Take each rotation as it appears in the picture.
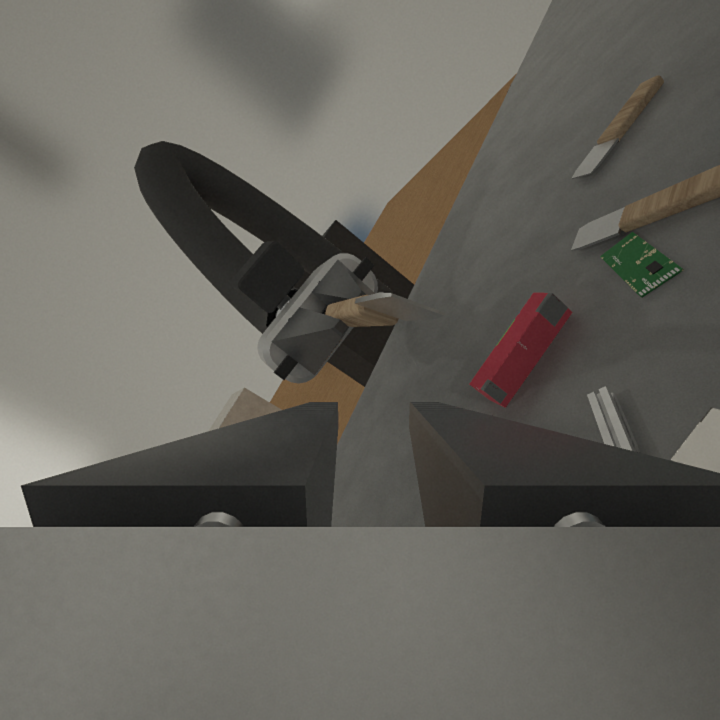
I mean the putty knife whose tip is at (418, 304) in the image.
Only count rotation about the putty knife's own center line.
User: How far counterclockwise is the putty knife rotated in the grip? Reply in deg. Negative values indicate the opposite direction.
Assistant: 23

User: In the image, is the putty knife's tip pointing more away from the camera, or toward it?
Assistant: Toward

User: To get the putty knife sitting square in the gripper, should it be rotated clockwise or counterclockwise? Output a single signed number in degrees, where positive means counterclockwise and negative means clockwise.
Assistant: -23
